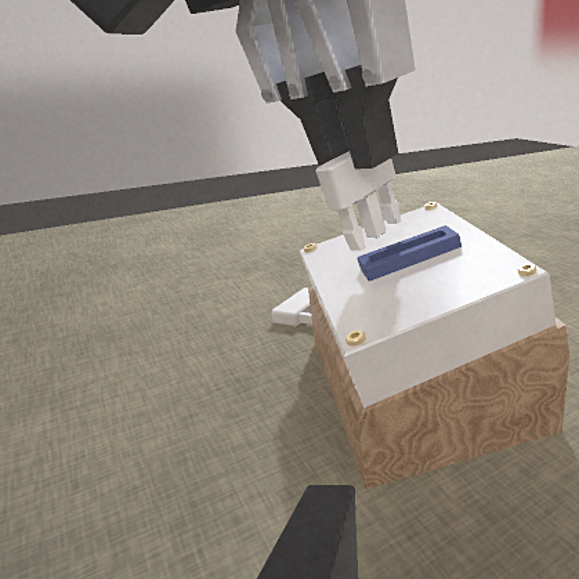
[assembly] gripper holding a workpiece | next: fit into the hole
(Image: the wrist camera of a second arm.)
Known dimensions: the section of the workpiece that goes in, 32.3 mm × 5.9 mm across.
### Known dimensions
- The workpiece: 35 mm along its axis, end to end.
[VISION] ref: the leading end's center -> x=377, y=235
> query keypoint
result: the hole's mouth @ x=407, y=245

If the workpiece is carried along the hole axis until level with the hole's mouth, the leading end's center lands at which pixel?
x=380, y=247

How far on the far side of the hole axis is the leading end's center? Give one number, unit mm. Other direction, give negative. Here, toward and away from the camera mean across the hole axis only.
6.7

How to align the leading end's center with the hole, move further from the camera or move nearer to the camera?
Nearer

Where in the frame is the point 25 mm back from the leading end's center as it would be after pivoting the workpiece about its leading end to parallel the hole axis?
x=359, y=177

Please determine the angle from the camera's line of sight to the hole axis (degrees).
67.9 degrees

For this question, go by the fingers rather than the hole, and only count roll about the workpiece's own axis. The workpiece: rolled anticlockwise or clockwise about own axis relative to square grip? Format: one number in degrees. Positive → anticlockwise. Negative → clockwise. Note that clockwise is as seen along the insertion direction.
0.0

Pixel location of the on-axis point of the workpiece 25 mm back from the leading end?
x=359, y=177

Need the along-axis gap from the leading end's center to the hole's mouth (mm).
5.6 mm

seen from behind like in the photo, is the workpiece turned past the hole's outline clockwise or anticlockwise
anticlockwise

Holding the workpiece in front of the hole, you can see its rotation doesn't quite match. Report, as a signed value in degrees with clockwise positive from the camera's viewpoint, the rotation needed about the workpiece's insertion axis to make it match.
+37.1 degrees

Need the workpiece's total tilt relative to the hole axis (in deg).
0.0 degrees
